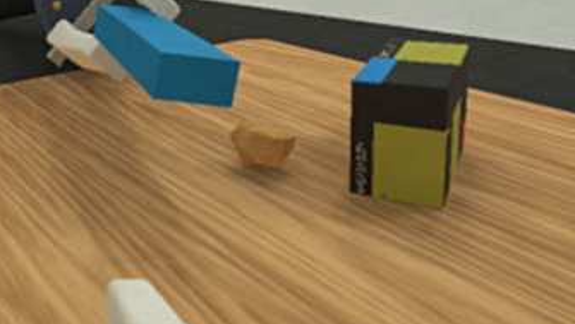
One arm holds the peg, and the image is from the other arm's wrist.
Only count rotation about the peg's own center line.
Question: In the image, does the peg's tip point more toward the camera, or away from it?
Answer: Toward
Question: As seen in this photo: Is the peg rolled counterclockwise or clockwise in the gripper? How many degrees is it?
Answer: Counterclockwise, 31 degrees
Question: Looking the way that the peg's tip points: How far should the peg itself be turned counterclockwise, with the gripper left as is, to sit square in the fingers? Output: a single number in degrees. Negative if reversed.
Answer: +31
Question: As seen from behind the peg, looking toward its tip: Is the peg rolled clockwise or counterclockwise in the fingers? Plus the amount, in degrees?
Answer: Clockwise, 31 degrees
